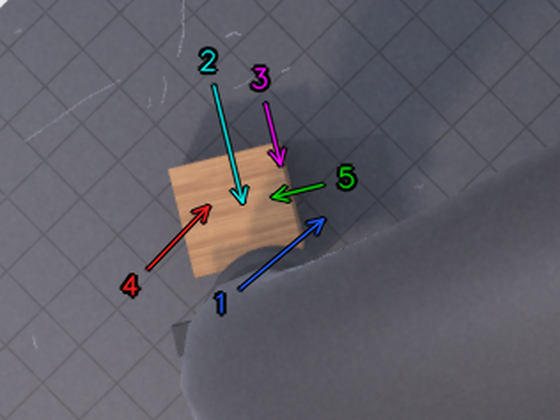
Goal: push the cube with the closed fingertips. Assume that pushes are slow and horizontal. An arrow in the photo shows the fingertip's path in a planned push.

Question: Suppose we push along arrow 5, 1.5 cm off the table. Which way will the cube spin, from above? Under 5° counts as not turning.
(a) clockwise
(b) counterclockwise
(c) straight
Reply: c

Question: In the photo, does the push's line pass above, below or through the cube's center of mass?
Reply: Through it

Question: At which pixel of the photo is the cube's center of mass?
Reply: [239, 206]

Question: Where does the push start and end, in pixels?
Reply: From [323, 184] to [273, 197]
